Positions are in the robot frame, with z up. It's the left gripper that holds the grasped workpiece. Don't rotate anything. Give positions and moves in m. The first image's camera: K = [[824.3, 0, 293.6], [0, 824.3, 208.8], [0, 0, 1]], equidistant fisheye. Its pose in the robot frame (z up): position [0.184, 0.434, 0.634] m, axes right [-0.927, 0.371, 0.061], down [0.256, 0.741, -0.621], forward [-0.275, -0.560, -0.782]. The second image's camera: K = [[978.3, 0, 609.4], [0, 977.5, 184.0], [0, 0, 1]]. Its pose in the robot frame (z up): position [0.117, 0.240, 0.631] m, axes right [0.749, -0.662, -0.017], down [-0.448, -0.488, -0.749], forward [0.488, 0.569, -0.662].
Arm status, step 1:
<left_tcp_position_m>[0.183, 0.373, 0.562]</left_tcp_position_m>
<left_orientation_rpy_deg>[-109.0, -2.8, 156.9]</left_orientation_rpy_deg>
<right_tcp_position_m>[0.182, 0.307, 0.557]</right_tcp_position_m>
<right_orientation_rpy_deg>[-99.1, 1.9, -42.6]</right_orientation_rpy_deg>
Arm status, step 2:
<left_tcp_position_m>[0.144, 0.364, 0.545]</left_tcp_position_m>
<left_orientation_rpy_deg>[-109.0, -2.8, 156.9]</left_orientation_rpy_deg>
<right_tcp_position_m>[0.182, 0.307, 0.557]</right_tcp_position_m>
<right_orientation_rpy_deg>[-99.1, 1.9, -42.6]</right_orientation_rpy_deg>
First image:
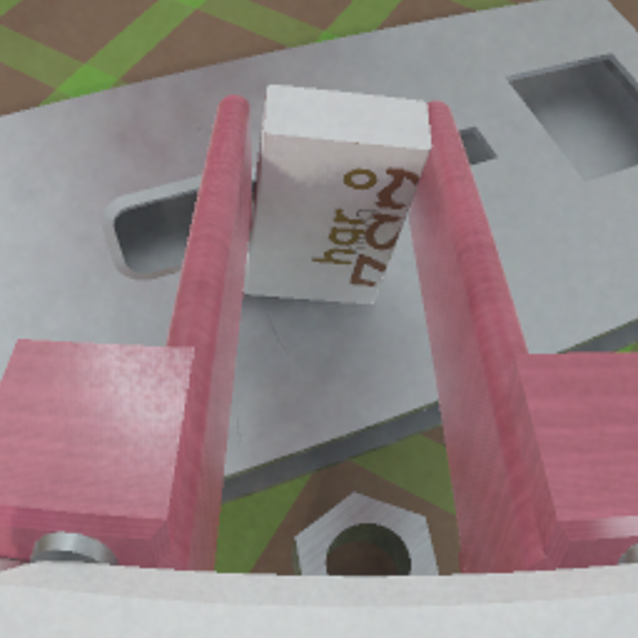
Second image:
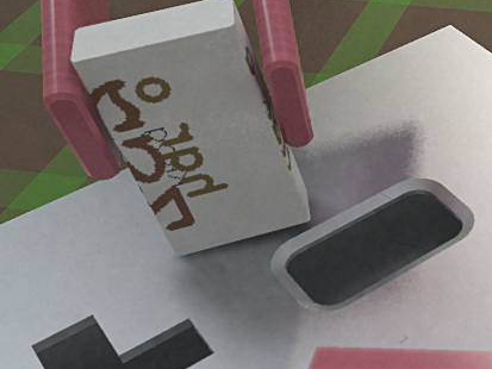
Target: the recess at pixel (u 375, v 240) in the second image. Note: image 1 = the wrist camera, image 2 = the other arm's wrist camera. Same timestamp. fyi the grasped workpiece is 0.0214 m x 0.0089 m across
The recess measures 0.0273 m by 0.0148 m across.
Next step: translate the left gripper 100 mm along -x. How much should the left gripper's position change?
[-0.100, 0.000, 0.000]

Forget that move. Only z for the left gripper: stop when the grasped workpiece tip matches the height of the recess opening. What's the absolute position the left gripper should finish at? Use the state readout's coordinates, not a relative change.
[0.144, 0.364, 0.544]

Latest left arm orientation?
[-109.0, -2.8, 156.9]
